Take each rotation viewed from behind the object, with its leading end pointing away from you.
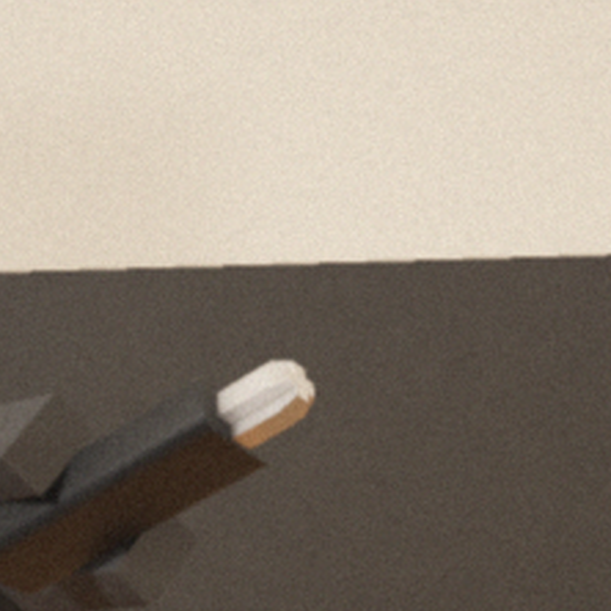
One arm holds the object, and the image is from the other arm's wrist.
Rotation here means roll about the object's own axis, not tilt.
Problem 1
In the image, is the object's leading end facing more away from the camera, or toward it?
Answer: Toward

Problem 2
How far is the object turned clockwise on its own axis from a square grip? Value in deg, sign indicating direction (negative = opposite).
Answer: 24
